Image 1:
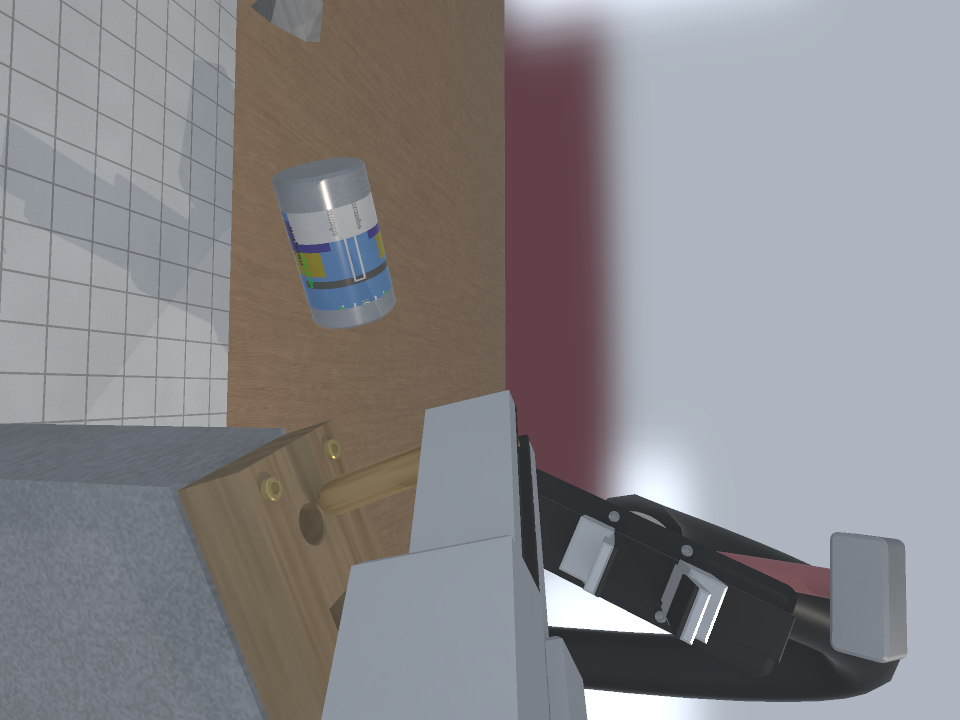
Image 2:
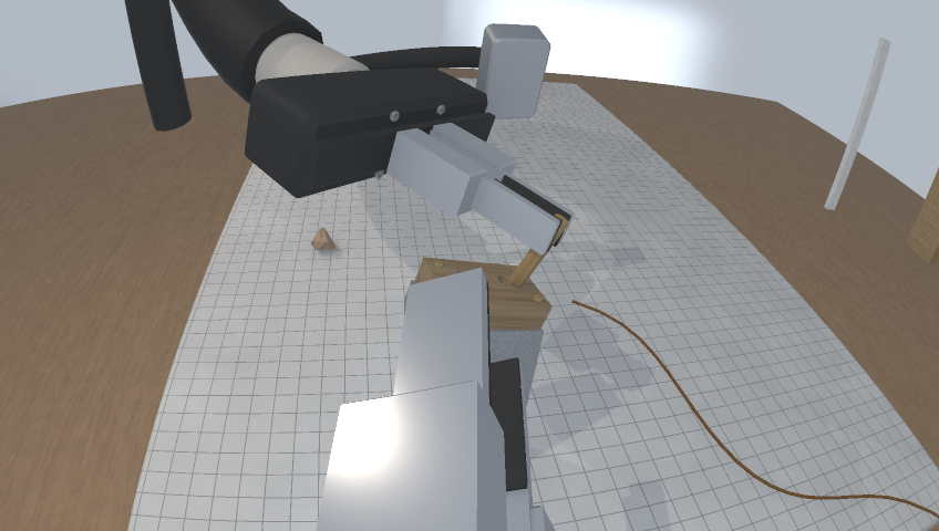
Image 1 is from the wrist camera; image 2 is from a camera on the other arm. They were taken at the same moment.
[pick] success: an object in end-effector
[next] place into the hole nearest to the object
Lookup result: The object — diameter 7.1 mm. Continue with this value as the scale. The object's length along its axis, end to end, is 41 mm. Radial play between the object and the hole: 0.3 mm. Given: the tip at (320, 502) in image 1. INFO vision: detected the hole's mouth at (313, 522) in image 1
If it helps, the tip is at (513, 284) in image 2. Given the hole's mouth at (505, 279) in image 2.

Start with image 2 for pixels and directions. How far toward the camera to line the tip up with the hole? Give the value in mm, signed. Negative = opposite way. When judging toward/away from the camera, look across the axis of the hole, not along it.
-1.4

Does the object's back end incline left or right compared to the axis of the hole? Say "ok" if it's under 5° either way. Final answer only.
Right

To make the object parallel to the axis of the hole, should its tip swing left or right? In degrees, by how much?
Right, 9.7°

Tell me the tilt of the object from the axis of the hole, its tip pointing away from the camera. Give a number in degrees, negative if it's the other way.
8.0

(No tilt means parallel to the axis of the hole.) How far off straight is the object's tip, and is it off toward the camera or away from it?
8.0°, away from the camera
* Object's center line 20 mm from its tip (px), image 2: (536, 254)
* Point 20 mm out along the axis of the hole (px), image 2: (522, 243)
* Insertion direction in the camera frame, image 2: [-0.34, 0.83, 0.45]
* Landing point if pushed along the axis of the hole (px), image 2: (513, 285)
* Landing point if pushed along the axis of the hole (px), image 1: (318, 502)

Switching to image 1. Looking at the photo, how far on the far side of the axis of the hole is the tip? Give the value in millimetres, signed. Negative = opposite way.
3.1
